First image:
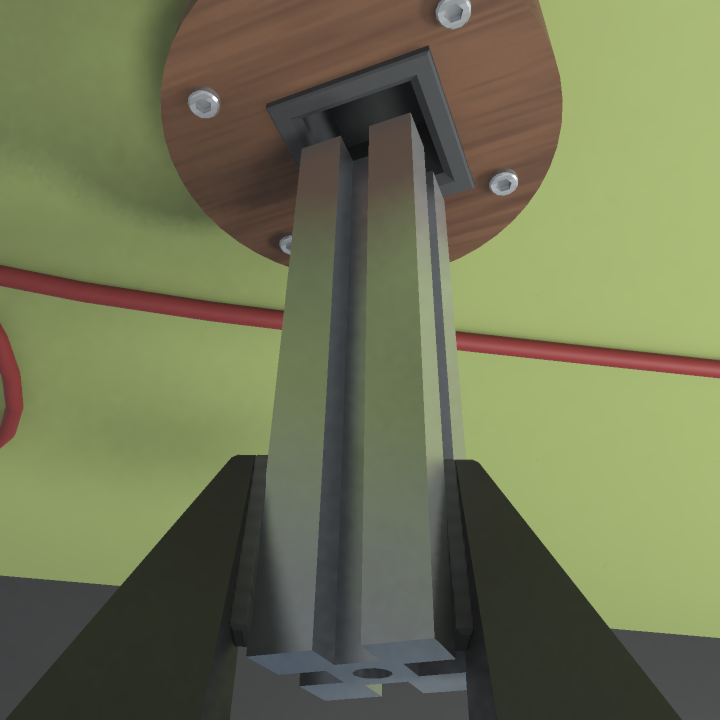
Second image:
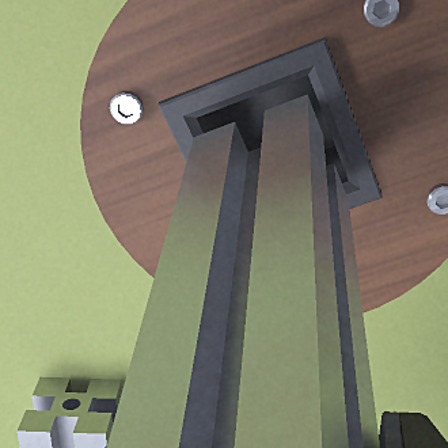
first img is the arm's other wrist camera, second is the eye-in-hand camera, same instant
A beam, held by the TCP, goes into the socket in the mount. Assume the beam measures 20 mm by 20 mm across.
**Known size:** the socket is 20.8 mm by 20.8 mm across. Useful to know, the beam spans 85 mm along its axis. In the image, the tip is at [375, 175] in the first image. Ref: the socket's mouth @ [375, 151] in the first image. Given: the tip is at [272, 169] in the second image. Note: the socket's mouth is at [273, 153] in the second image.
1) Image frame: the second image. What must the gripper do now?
It's lined up and straight, so push it straight in.
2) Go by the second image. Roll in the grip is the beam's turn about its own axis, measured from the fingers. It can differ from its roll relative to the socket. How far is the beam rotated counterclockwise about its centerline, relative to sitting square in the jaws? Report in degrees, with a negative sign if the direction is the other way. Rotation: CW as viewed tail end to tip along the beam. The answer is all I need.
22
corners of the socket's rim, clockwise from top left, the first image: [301, 123], [410, 85], [444, 177], [345, 207]
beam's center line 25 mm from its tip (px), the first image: [374, 274]
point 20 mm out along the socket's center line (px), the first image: [375, 223]
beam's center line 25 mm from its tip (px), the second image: [268, 239]
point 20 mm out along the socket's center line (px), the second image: [270, 203]
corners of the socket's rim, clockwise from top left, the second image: [195, 121], [308, 77], [349, 184], [242, 222]
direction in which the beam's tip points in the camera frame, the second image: [0.01, -0.53, 0.85]
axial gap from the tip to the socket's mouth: 7.1 mm
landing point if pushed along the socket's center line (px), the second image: [273, 153]
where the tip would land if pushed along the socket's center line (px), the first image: [375, 151]
